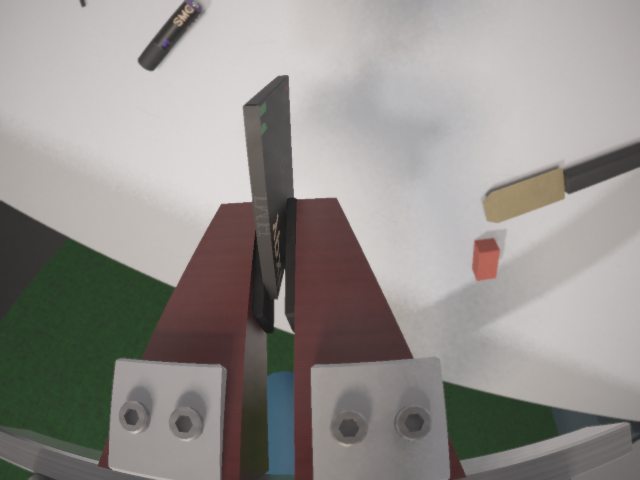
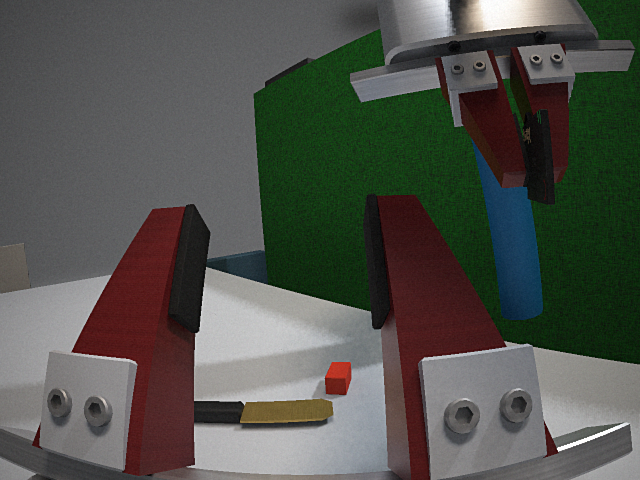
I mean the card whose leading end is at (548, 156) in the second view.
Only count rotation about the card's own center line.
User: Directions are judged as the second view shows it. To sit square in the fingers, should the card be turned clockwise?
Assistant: no
